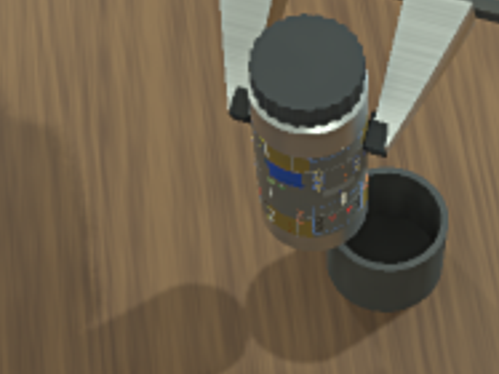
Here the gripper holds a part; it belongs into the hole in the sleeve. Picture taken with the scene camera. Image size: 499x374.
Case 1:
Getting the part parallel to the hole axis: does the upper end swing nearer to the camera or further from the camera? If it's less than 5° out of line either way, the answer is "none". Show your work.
If it were straight, the part would be seen about 32° from end-on
It's seen about 29° from end-on
Its upper end leans 32 - 29 = 3° nearer to the camera, so its leading end points further from the camera
=> none

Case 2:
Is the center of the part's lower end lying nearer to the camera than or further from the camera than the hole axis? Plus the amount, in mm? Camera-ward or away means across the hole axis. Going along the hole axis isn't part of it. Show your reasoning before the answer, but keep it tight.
Leading end at [313, 206], hole at [388, 217]
Gap along the axis ≈ 11.8 mm
Pushed straight in, it lands at [313, 221]
Its miss has a component of 6.3 px nearer to the camera
Scale that way ≈ 1.99 px/mm
Offset = 6.3 / 1.99 = 3.2 mm
=> Nearer, 3.2 mm

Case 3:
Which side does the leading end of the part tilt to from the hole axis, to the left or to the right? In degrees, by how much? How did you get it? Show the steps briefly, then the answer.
Leading end at [313, 206]
50 mm back along its center line: [310, 144]
If it were straight, that would be at [314, 139]
The difference has a component of 2.9 px to the left
At about 2.53 px/mm, that's 2.9 / 2.53 = 1.1 mm
Its upper end leans asin(1.1 / 50) = 1° that way, so its leading end points to the right
=> Right, 1°
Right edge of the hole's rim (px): [441, 219]
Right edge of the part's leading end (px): [362, 208]
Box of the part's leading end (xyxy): [265, 165, 362, 249]
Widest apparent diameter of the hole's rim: 107 px
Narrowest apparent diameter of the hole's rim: 91 px
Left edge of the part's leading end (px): [265, 205]
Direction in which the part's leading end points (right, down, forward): [-0.05, 0.49, 0.87]
